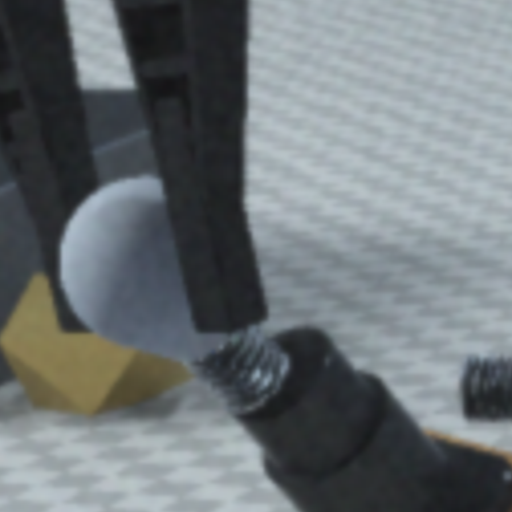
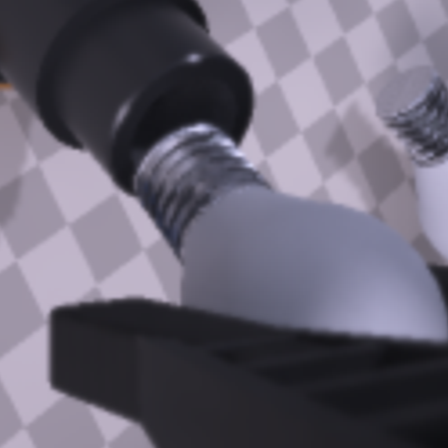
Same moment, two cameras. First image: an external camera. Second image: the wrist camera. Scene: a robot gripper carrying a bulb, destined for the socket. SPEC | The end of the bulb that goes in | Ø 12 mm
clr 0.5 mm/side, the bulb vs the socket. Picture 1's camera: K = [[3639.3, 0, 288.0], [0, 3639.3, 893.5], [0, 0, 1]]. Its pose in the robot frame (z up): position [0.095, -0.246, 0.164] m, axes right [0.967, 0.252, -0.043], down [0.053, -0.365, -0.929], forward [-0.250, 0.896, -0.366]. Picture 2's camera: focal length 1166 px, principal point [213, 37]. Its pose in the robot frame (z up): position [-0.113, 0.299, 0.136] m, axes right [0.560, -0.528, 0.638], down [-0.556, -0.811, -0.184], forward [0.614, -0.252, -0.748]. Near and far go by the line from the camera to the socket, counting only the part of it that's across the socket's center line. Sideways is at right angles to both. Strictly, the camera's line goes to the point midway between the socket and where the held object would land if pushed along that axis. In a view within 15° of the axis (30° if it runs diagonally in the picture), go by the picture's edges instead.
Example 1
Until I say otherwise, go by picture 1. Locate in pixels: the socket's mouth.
[277, 372]
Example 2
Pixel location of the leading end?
[257, 384]
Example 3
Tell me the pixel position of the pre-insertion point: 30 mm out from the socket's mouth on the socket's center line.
[162, 236]
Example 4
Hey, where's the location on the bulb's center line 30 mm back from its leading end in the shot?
[129, 247]
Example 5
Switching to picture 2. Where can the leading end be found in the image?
[183, 168]
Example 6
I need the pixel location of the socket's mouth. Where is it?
[185, 131]
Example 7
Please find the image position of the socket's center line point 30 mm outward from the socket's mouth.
[360, 316]
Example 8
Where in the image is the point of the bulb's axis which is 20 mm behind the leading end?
[276, 291]
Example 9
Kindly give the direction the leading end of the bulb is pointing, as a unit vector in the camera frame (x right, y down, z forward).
[-0.46, -0.48, 0.75]
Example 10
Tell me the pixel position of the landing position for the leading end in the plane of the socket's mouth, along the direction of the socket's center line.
[175, 159]
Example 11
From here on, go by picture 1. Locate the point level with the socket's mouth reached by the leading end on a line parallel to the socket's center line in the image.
[264, 391]
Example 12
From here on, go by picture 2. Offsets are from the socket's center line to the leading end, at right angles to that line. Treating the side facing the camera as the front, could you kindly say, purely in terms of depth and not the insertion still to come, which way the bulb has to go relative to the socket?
Toward the front
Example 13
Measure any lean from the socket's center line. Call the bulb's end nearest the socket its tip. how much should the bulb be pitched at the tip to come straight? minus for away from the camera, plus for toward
+4.2°
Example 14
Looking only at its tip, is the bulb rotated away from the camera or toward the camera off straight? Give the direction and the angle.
Away from the camera, 4.2°
